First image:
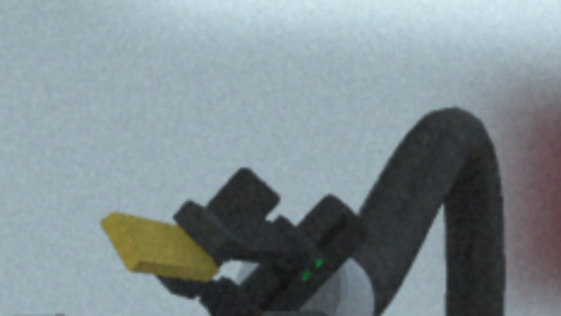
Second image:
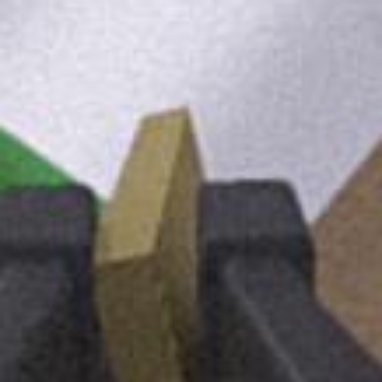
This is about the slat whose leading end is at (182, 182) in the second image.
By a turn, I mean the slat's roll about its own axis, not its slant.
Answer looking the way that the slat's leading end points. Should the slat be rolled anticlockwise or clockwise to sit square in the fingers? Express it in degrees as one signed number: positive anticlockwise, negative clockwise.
-12.7
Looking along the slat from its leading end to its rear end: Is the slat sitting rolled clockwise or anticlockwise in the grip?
Clockwise
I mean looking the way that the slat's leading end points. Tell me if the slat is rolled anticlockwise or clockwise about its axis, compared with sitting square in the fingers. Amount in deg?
12.7° anticlockwise
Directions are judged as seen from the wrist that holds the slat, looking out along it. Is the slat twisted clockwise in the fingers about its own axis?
No
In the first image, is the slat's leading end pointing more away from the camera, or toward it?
Toward
